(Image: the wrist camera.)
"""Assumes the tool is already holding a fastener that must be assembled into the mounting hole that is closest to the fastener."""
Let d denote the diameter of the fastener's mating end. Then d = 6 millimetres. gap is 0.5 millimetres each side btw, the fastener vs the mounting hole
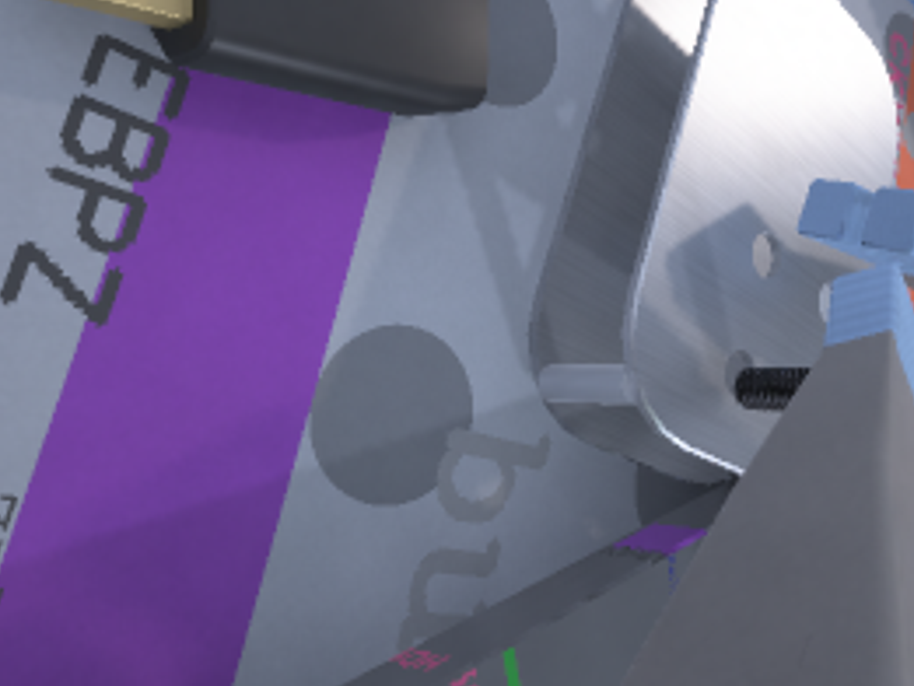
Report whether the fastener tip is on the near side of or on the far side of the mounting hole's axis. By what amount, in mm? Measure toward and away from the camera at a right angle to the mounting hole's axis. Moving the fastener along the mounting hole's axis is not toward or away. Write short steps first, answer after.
Tip at [745, 388], mounting hole at [740, 374]
Gap along the axis ≈ 2.8 mm
Pushed straight in, it lands at [729, 388]
Its miss has a component of 11.3 px to the near side
Scale that way ≈ 4.47 px/mm
Offset = 11.3 / 4.47 = 2.5 mm
So: near side, 2.5 mm
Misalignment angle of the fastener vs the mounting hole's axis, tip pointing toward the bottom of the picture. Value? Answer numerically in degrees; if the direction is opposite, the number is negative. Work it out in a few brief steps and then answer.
Tip at [745, 388]
10 mm back along its center line: [808, 389]
If it were straight, that would be at [805, 389]
The difference has a component of 0.0 px toward the bottom of the picture
At about 7.62 px/mm, that's 0.0 / 7.62 = 0.0 mm
Its back end leans asin(0.0 / 10) = 0° that way
So: 0
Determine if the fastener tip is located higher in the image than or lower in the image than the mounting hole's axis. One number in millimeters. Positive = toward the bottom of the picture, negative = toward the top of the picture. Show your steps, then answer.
Tip at [745, 388], mounting hole at [740, 374]
Gap along the axis ≈ 2.8 mm
Pushed straight in, it lands at [729, 388]
Its miss has a component of 13.9 px toward the bottom of the picture
Scale that way ≈ 7.19 px/mm
Offset = 13.9 / 7.19 = 1.9 mm
So: 1.9
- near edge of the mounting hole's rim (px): [724, 374]
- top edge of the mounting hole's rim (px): [741, 349]
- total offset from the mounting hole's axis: 3.2 mm
